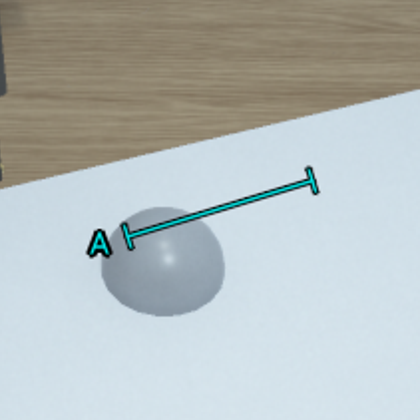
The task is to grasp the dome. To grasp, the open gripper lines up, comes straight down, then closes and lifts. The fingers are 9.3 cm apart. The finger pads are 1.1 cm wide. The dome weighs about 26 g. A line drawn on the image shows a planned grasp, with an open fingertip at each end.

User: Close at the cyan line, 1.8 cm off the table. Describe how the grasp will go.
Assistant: A finger hits the dome on the way in.
